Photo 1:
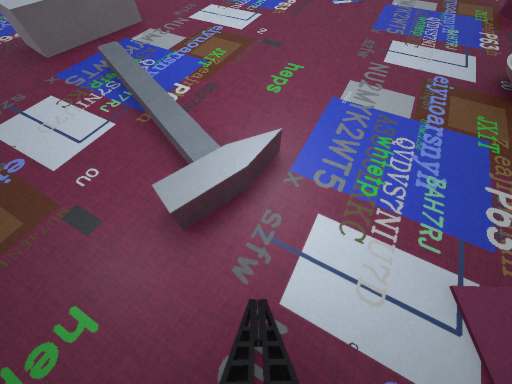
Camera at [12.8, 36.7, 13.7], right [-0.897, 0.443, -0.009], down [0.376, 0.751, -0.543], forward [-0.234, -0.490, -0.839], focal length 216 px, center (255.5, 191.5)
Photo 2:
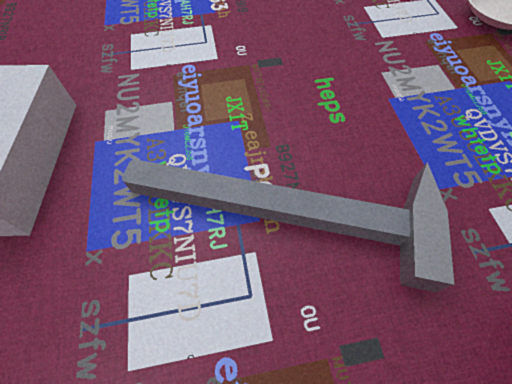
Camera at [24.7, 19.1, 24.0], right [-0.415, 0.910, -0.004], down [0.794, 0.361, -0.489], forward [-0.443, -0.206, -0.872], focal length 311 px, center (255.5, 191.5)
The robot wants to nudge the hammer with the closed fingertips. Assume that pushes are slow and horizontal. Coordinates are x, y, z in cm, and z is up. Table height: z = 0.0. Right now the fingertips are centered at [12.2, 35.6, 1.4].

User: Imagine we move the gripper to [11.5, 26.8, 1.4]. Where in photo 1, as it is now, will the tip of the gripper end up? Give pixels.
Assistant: [212, 175]

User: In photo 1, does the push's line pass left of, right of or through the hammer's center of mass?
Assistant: Through it

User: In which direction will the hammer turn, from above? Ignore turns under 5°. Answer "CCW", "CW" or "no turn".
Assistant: no turn

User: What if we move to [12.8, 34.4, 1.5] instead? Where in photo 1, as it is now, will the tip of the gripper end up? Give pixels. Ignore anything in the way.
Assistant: [238, 284]

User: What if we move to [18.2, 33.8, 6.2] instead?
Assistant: [52, 325]
